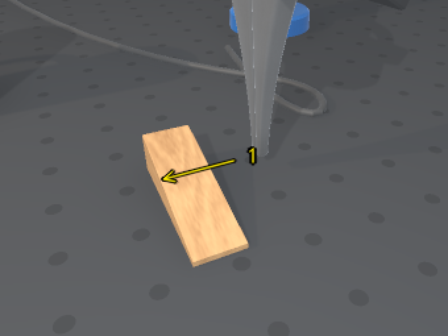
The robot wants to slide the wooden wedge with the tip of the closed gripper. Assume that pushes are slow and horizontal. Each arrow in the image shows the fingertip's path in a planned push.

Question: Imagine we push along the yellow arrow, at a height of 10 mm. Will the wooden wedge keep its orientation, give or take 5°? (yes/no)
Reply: no
